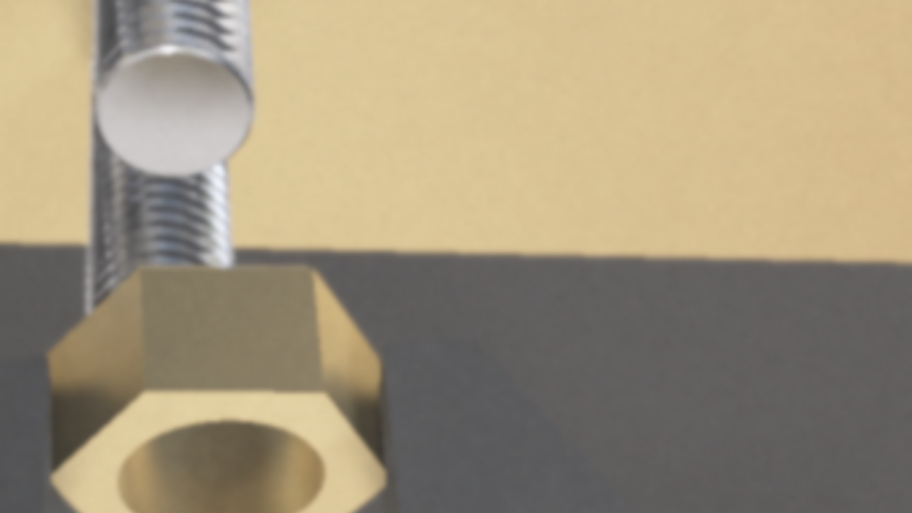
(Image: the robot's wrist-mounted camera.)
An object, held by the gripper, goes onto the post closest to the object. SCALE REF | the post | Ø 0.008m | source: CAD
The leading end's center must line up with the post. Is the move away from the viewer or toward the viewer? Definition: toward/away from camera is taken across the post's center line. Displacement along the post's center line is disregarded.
toward
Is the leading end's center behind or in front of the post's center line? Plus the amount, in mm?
behind, 2 mm
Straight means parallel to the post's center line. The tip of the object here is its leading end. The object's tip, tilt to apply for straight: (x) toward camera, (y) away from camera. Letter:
y
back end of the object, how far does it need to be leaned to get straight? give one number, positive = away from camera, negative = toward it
-13°
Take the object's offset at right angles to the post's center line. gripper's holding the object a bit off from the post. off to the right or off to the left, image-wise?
to the right
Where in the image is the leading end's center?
(213, 351)
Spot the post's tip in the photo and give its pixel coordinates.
(174, 114)
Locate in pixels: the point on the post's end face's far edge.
(176, 178)
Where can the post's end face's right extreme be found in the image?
(254, 112)
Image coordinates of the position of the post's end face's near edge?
(172, 48)
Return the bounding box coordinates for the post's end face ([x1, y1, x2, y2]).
[94, 48, 254, 178]
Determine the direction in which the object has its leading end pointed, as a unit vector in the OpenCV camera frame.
[-0.07, -0.78, 0.62]
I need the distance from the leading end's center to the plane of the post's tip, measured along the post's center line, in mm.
15 mm
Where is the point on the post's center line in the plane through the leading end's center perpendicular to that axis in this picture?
(179, 311)
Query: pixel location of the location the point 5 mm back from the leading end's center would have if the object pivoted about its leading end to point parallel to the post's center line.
(216, 427)
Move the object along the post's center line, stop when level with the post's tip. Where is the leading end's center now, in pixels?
(205, 154)
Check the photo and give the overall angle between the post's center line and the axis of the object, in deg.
13°
